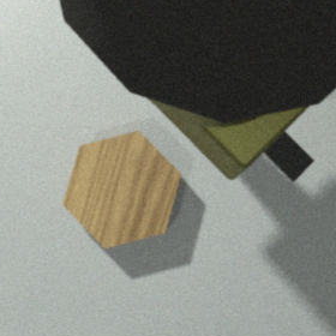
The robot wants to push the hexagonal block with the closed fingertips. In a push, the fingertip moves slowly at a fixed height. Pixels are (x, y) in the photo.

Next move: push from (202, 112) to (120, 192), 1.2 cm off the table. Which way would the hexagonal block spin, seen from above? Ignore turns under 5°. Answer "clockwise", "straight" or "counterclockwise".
straight
